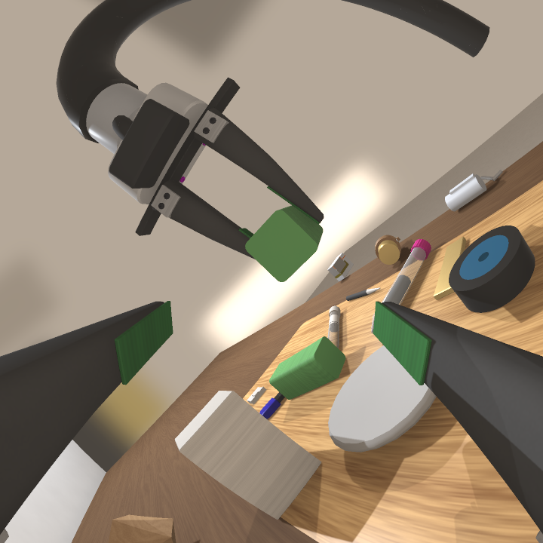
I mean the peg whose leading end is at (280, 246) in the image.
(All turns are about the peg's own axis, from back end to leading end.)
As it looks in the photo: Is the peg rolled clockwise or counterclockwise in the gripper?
clockwise
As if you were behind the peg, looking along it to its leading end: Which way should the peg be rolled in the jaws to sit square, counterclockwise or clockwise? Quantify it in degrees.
clockwise, 8.5 degrees
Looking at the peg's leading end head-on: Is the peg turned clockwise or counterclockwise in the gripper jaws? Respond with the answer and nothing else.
clockwise
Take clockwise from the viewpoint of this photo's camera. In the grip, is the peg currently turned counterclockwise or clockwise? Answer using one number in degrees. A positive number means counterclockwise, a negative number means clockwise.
-8.5
